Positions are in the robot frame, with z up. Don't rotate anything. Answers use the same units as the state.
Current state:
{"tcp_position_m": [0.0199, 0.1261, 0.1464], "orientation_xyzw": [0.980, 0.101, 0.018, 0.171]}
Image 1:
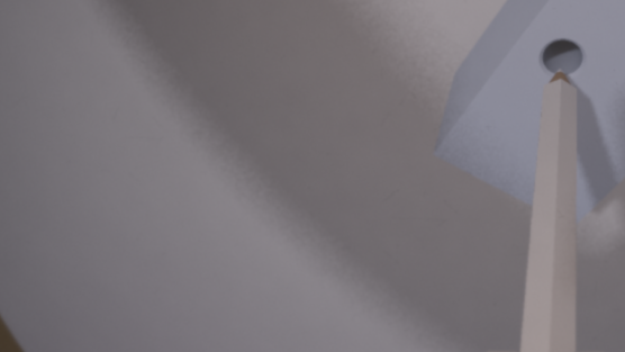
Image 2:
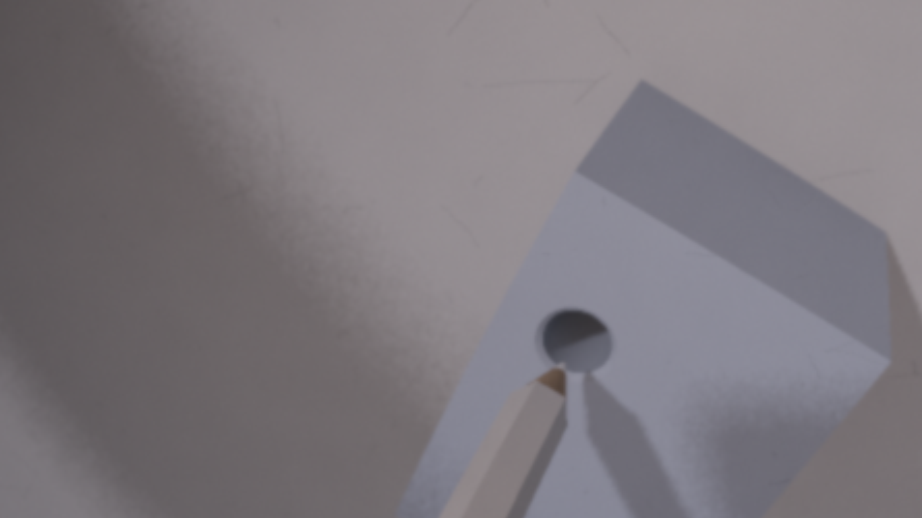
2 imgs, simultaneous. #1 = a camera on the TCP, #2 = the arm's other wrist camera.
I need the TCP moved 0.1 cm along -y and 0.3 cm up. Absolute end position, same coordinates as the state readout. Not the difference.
[0.0199, 0.1251, 0.1494]
